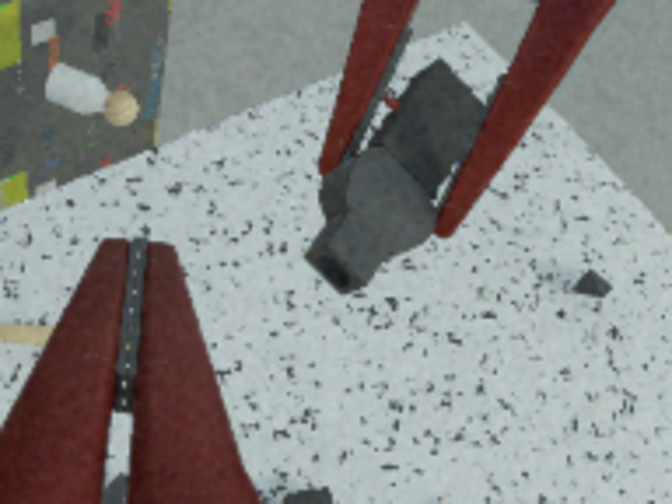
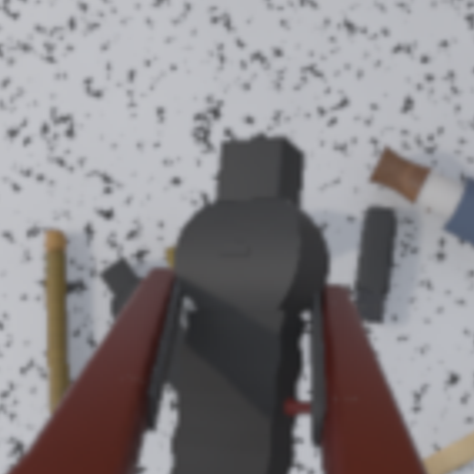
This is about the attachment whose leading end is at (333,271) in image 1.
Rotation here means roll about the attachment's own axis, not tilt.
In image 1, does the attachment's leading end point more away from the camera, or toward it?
Toward

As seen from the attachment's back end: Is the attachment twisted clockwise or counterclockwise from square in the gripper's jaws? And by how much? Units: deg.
28 deg counterclockwise

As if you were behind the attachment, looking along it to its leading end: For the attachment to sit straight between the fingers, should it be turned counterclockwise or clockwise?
Clockwise
